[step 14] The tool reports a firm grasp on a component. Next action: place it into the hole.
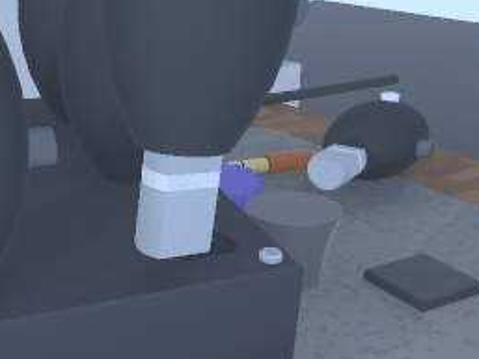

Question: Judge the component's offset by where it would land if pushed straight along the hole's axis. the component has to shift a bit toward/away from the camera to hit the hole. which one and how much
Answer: away, 13 mm

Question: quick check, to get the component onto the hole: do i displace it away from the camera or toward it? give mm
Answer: away from the camera, 13 mm

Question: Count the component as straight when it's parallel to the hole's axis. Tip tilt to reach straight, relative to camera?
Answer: 10° away from the camera.

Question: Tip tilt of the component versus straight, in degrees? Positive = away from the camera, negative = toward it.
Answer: -10°

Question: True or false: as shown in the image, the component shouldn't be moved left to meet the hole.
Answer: True

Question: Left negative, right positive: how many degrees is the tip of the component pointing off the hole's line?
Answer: -4°

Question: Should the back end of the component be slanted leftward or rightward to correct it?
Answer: It should be slanted leftward.

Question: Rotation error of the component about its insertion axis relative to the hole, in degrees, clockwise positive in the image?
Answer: -12

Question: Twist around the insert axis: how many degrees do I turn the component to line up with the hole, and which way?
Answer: 12°, clockwise

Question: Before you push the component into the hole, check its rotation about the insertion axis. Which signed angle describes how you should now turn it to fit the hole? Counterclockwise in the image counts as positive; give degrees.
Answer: -12°
